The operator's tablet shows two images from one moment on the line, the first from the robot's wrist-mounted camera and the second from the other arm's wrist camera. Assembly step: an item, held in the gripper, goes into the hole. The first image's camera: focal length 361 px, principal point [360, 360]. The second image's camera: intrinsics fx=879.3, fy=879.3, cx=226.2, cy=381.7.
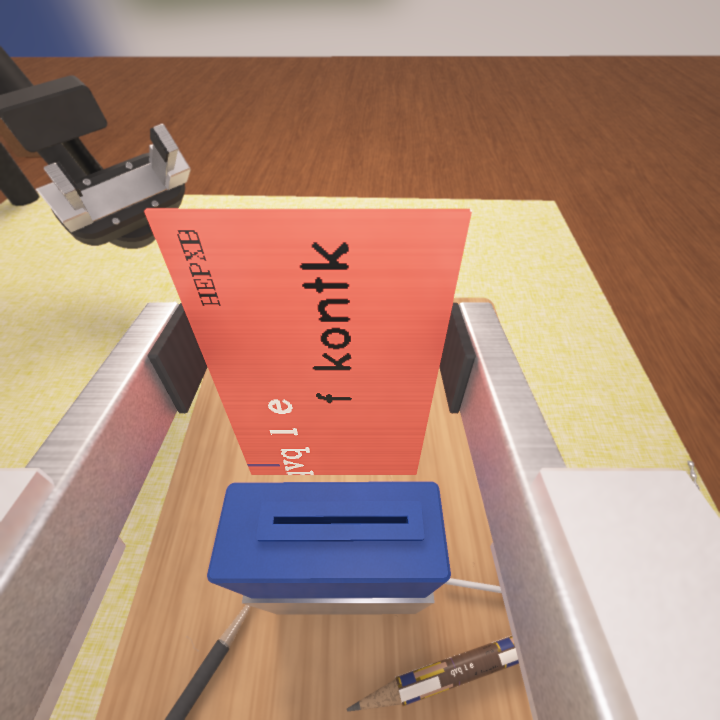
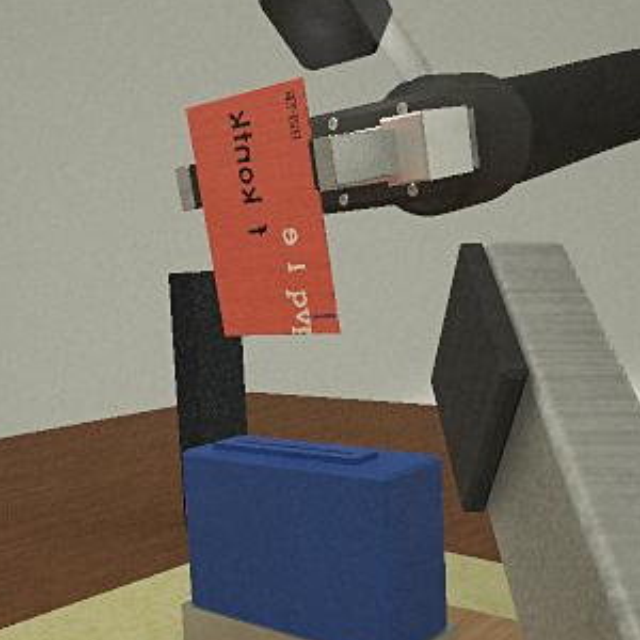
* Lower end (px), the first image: [334, 474]
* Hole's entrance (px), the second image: [291, 446]
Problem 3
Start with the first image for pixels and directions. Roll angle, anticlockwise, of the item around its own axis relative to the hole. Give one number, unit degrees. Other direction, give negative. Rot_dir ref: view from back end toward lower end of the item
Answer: 0
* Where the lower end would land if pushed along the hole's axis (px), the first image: [341, 511]
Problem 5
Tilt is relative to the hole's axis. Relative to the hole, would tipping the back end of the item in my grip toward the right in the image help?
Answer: No
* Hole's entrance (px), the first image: [340, 519]
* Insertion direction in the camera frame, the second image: [0.06, 0.99, 0.12]
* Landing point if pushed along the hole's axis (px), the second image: [285, 448]
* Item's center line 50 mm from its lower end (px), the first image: [323, 365]
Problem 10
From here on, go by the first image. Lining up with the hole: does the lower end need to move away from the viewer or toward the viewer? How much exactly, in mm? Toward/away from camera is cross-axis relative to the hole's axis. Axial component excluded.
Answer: Toward, 3.3 mm
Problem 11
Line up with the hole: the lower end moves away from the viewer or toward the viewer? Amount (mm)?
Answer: Toward, 3.3 mm
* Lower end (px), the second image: [279, 334]
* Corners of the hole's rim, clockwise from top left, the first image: [273, 516], [407, 516], [408, 523], [273, 523]
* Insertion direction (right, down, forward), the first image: [0.01, 0.62, 0.79]
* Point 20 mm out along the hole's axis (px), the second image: [288, 393]
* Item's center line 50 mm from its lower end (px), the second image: [257, 198]
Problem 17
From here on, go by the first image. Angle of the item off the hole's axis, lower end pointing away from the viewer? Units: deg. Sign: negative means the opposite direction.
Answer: -8
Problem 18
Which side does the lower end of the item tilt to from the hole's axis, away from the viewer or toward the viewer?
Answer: Toward
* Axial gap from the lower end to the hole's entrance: 42.5 mm
